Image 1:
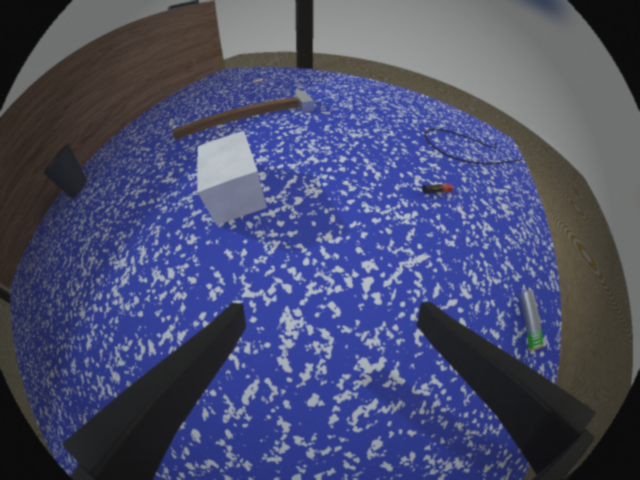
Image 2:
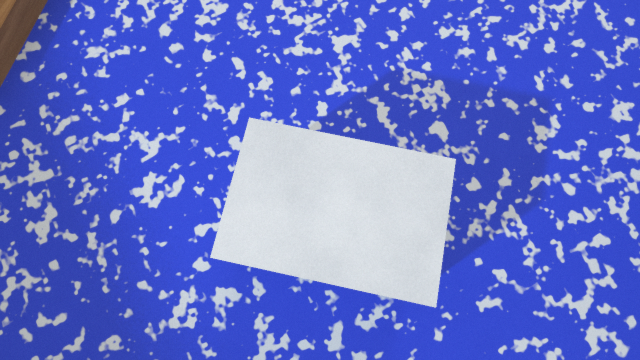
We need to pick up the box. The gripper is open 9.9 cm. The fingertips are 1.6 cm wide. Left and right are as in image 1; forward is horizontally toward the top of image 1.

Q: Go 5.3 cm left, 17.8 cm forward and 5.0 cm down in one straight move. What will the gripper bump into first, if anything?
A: The box
